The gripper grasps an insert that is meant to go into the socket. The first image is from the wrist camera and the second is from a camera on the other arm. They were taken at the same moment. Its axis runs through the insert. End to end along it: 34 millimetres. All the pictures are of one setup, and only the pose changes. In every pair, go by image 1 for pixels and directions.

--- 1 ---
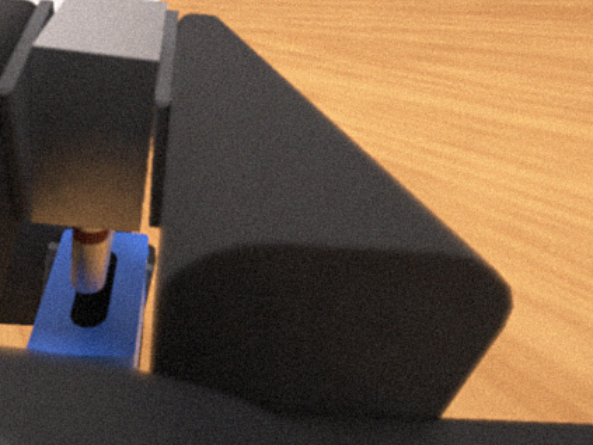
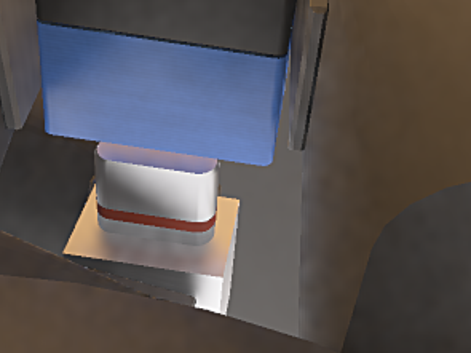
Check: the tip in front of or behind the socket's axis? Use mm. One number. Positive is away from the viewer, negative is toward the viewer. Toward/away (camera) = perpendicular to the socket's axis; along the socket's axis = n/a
-2
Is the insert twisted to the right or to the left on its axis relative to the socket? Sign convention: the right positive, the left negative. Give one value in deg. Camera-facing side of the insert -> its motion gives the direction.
0
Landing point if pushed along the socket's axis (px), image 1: [93, 293]

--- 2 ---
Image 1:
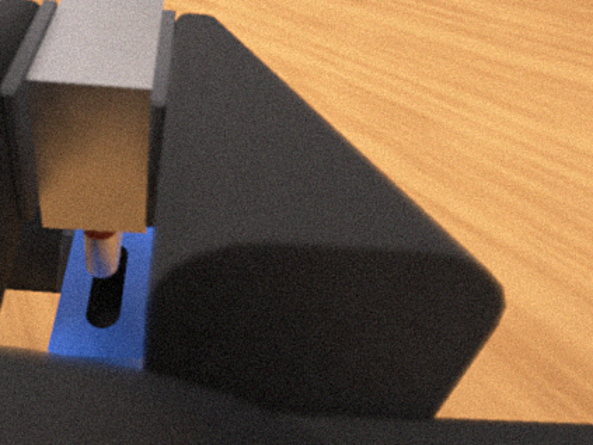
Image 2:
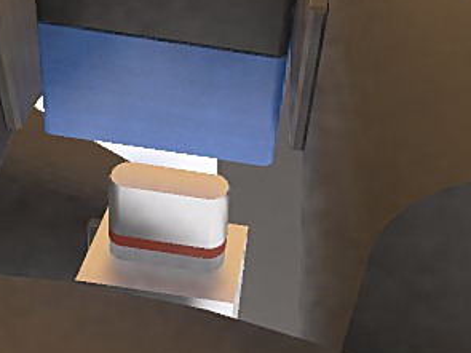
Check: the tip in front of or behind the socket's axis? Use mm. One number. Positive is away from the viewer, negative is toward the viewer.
0
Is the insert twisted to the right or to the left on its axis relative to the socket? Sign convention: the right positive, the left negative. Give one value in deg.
0
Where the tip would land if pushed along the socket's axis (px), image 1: [108, 282]
